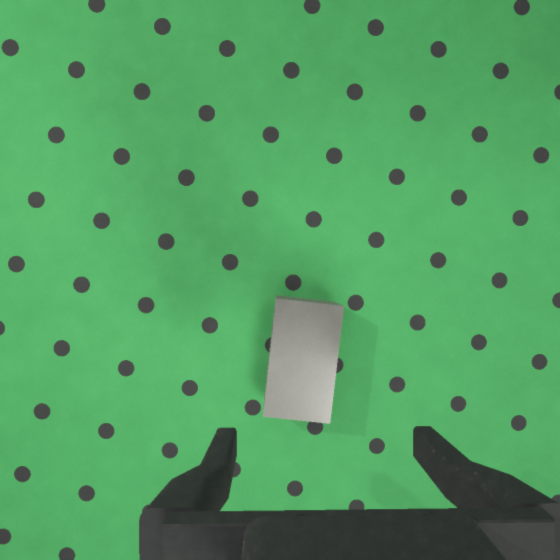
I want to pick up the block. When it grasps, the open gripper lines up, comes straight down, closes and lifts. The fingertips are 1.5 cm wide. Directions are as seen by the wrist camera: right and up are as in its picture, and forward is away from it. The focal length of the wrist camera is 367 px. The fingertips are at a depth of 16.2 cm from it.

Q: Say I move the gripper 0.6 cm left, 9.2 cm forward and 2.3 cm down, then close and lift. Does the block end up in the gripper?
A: No.

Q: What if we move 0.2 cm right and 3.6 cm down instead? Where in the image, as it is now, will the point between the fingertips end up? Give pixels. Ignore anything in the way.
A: (329, 523)

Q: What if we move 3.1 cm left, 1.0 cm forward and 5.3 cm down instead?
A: (255, 547)
